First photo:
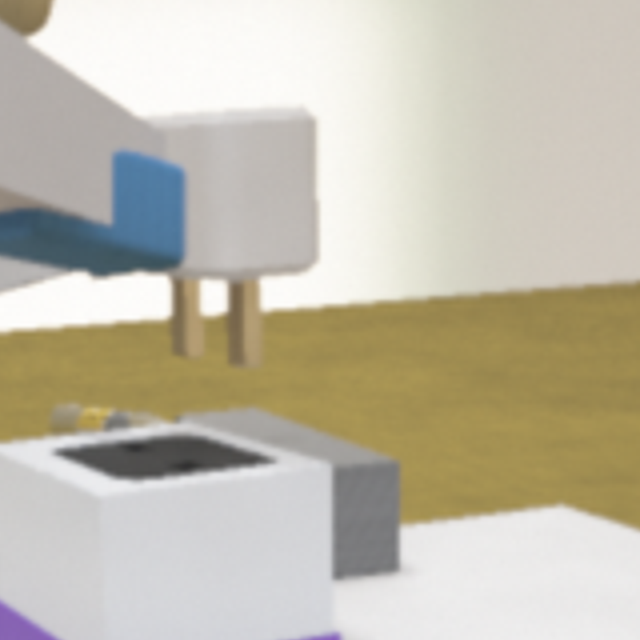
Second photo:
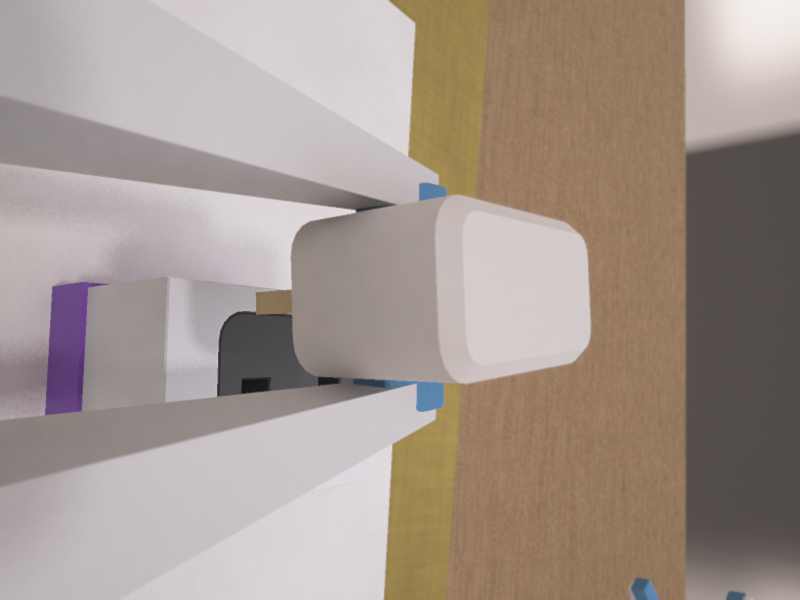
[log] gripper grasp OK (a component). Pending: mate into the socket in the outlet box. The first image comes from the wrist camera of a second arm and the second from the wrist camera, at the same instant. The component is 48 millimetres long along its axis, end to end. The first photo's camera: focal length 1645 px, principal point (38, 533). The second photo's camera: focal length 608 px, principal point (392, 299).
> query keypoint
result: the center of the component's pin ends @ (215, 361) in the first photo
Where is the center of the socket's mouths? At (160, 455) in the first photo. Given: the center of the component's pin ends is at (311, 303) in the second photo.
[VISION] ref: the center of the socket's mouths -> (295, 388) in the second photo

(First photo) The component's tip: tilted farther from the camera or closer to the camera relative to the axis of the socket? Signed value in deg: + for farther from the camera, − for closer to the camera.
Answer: 0

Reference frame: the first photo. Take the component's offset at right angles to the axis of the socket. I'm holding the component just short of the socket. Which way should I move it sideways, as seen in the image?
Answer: Left.

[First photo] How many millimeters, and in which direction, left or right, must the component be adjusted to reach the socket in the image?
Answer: 11.4 mm, left

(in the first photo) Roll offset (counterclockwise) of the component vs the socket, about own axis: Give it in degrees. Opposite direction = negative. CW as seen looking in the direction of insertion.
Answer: 4

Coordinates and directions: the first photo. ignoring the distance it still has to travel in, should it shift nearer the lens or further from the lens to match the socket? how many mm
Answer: nearer the lens, 17.1 mm

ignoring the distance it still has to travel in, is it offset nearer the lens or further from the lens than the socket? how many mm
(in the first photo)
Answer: further from the lens, 17.1 mm
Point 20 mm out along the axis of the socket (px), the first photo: (156, 352)
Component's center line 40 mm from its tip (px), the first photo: (209, 156)
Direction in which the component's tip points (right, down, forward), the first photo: [0.06, 0.97, 0.23]
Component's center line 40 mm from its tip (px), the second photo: (487, 292)
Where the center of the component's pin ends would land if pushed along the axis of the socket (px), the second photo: (260, 306)
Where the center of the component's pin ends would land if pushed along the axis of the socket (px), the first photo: (217, 438)

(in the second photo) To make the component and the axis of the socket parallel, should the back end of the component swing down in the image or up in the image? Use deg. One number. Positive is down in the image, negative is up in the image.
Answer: 0
